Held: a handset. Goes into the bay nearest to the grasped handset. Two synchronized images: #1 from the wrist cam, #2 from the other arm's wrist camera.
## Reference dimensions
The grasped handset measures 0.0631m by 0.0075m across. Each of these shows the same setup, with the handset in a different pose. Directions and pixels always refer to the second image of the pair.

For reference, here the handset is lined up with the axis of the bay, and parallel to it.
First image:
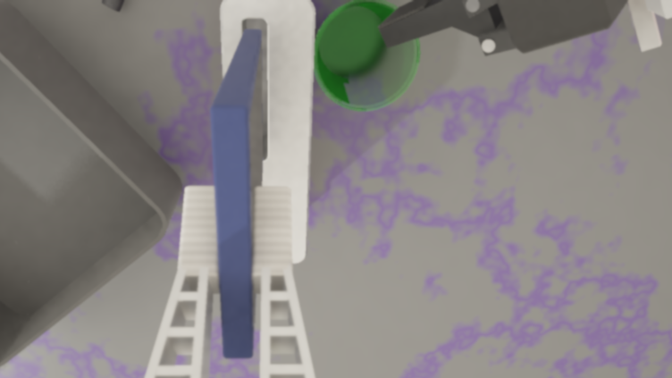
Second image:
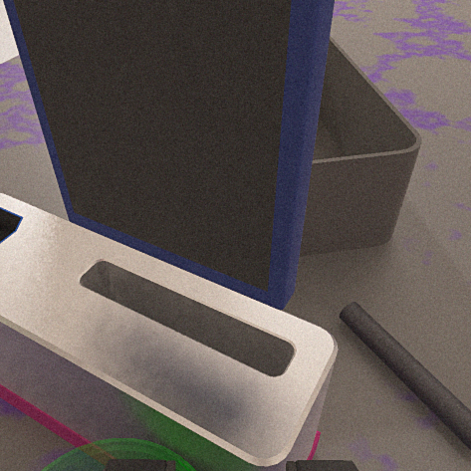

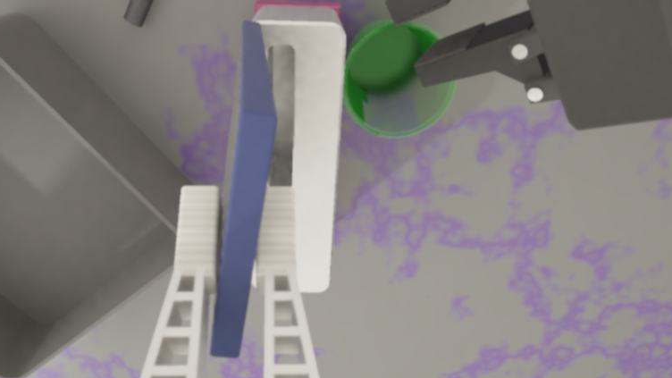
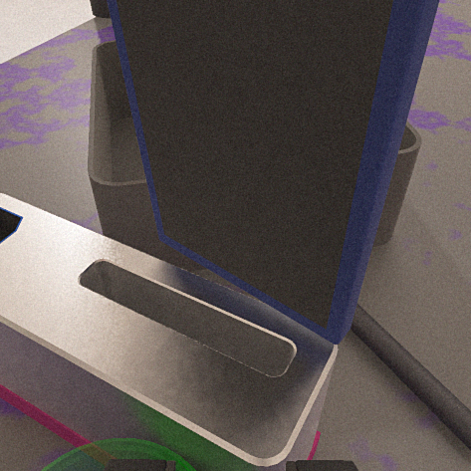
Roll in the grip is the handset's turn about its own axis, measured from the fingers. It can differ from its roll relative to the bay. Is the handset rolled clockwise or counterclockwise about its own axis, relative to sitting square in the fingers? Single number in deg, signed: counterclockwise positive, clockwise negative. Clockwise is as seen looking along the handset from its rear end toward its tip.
-9

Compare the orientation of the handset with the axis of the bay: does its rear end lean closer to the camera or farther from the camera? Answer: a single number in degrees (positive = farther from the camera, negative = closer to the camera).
-5
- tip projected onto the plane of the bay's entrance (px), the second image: [245, 288]
